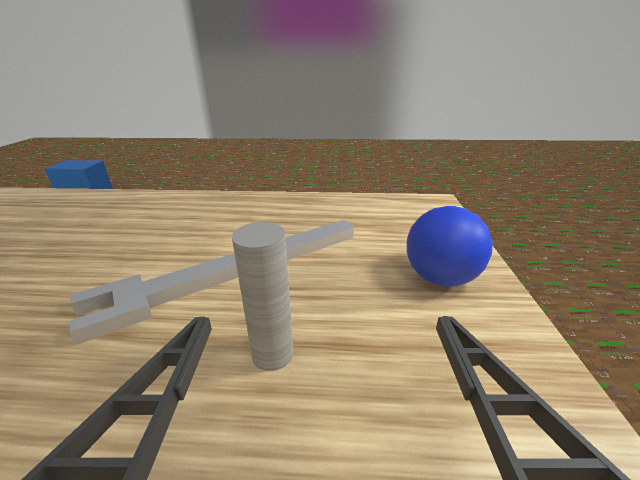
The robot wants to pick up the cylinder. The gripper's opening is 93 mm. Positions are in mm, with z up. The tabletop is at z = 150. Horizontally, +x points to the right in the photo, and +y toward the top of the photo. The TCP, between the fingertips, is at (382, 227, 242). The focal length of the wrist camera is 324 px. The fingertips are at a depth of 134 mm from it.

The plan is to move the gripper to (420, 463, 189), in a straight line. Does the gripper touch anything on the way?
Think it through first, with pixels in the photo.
Path of the gripper's tip: (323, 322) to (355, 205)
Height above the table: 92 mm to 39 mm
After 51 mm, a finger hits the cylinder at (252, 270).
Answer: Yes.

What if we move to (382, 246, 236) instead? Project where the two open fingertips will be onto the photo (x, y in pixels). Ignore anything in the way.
(224, 303) and (422, 303)

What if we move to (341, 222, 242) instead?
(102, 333) and (335, 332)

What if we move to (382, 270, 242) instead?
(234, 263) and (411, 263)

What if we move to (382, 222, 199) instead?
(223, 398) and (424, 399)
